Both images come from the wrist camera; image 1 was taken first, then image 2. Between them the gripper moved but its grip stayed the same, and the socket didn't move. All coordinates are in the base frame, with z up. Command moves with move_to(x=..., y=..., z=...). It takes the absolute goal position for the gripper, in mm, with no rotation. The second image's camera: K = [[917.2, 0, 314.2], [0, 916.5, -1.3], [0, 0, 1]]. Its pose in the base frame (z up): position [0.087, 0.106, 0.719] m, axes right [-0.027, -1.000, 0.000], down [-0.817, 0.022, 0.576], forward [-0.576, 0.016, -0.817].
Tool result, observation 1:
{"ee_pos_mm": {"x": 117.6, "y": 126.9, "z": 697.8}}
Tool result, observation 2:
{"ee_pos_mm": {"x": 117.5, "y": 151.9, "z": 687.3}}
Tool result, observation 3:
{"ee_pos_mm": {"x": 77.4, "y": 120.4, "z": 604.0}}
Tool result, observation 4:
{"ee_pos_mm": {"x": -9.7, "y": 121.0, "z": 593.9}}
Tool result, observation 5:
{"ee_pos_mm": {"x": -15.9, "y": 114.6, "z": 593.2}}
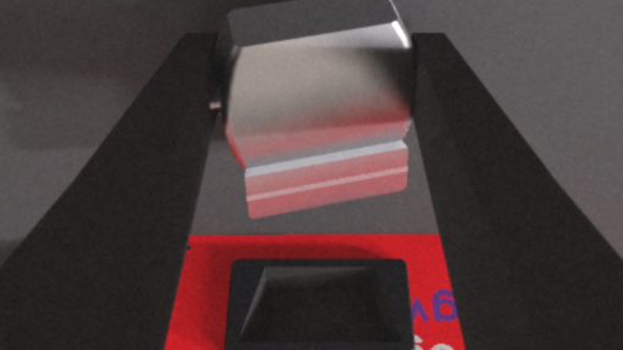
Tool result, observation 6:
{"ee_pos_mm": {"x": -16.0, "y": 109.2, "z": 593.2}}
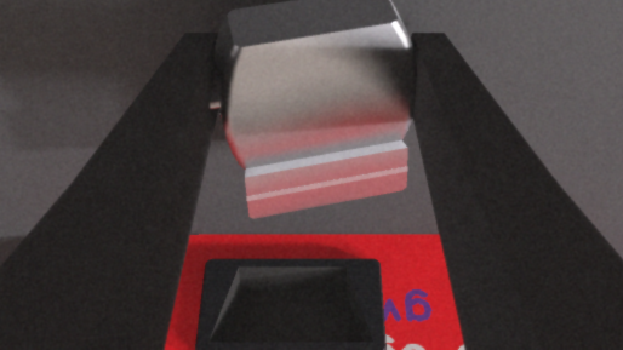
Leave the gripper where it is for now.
move_to(x=-16.0, y=109.2, z=593.2)

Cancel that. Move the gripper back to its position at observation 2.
move_to(x=117.5, y=151.9, z=687.3)
